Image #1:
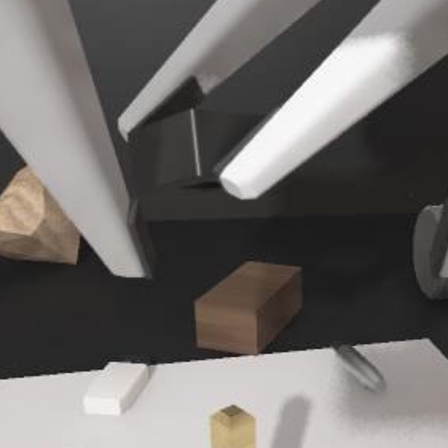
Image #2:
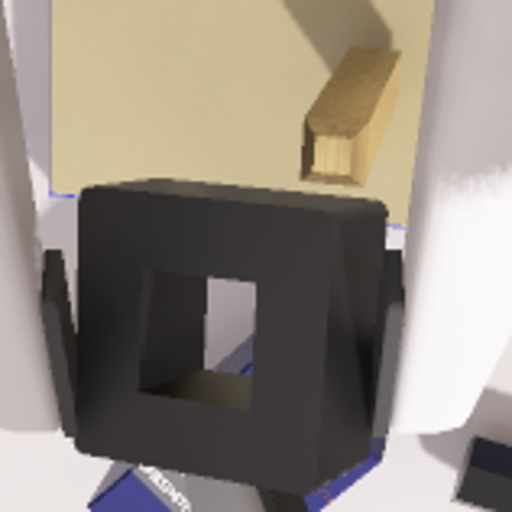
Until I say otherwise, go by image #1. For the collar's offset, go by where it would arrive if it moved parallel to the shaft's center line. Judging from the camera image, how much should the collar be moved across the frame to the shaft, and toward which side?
2.5 mm toward the right
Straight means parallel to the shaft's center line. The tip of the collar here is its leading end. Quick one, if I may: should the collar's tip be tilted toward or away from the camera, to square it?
Away
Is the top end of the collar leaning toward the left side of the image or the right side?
Left side
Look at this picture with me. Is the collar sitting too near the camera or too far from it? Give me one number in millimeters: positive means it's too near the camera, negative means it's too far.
+1.5 mm
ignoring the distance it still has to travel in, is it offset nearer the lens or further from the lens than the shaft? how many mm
nearer the lens, 1.5 mm
